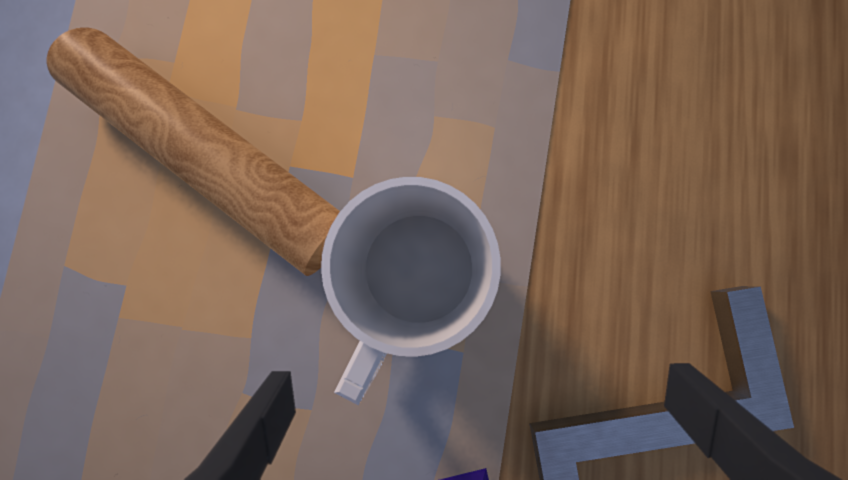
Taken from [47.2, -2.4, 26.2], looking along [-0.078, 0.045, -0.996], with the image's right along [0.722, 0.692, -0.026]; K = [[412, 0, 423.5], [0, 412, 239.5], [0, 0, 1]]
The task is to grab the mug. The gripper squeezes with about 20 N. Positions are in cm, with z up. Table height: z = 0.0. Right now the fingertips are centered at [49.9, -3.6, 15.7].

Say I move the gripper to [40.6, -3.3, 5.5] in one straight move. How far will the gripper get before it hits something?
About 9.0 cm
